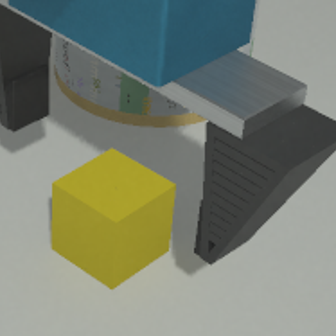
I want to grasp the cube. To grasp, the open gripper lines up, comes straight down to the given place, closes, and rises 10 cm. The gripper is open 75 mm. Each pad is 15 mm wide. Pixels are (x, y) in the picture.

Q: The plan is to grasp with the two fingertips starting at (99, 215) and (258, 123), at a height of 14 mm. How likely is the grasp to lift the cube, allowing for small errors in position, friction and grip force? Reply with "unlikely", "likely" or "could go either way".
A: unlikely
